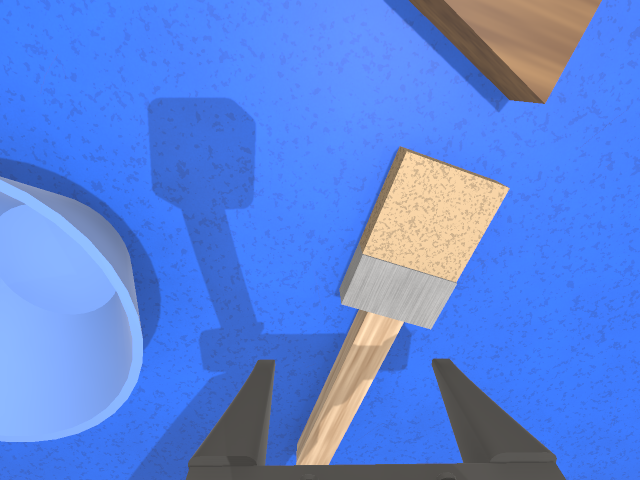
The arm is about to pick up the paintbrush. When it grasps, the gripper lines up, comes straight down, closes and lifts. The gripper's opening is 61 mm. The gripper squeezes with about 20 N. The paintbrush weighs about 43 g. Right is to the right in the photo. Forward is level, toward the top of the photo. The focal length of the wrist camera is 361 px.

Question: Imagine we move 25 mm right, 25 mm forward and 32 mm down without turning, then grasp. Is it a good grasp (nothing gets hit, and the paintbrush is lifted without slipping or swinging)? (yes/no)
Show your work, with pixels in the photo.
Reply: Open fingertips: (335, 265) and (473, 265)
Their height above the table: 8 mm
Way in: clear.
The fingers overlap it by 5 mm from their tips.
Width at the pads: 47 mm
Once gripped, the pads press on it about 20° from head-on.
Weight: about 43 g
Center of mass: (381, 314), 29 mm horizontally from the middle of where it's gripped
The pads can hold that.
Answer: yes

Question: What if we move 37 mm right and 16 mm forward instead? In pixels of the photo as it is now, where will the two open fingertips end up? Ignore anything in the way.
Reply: (373, 327) and (536, 326)

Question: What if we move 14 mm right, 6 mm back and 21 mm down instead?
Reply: (312, 339) and (448, 338)

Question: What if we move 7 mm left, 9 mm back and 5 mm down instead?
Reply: (261, 370) and (409, 369)

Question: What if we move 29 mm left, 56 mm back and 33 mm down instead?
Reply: (231, 401) and (345, 400)

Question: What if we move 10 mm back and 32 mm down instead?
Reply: (282, 330) and (409, 330)
